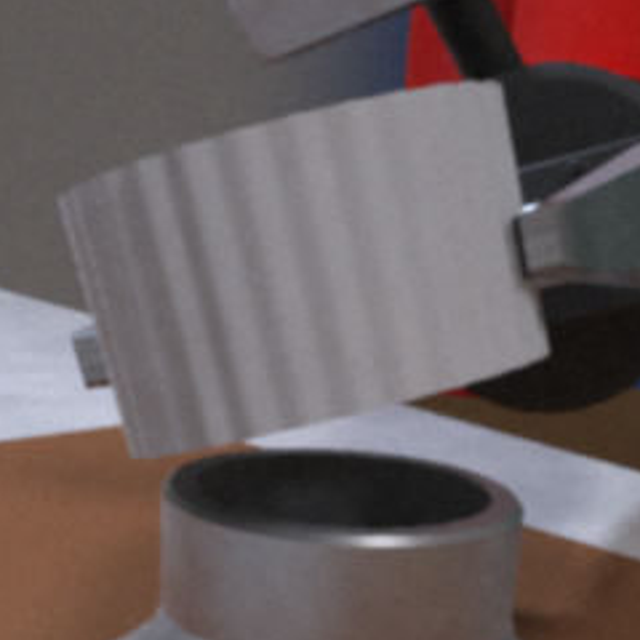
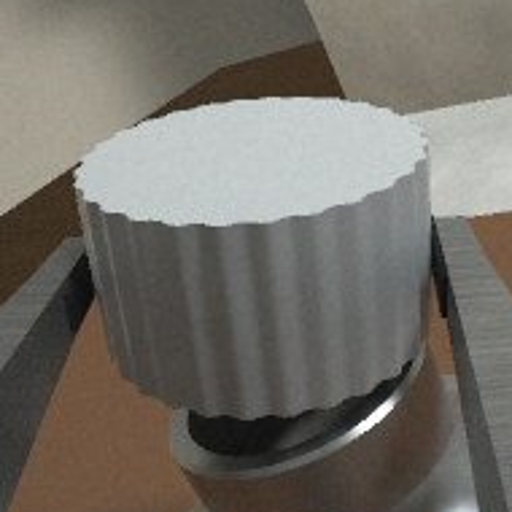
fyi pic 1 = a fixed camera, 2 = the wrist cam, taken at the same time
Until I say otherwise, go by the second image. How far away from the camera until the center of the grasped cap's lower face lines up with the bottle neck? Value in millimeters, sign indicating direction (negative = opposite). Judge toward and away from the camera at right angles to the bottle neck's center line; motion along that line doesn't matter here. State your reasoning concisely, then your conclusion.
The second image: bottom at [269, 319], bottle neck at [290, 379]
The first image: bottom at [338, 403], bottle neck at [344, 487]
Let g be the gap along the axis, d the offset away from the second image's camera, and s the offset to the right in the second image
s ≈ 1.4 mm
In the second image it looks 10.9 mm out along the axis: 0.87 g + 0.49 d = 10.9
In the first image it looks 10.7 mm out along the axis: 0.97 g - 0.24 d = 10.7
Solving: g = 11.5 mm, d = 1.8 mm
So: -1.8
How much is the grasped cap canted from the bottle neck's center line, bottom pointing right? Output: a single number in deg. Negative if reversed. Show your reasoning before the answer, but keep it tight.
Bottom at [269, 319]
30 mm back along its center line: [250, 159]
If it were straight, that would be at [195, 169]
The difference has a component of 53.8 px right
At about 6.17 px/mm, that's 53.8 / 6.17 = 8.7 mm
Its top leans asin(8.7 / 30) = 17° that way, so its bottom points left
So: -17
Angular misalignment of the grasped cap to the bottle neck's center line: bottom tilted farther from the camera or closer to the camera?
Farther
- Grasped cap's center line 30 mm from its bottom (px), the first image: [281, 160]
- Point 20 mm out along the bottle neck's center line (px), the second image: [243, 286]
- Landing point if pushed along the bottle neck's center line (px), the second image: [295, 371]
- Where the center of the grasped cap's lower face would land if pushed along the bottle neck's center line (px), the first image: [333, 490]
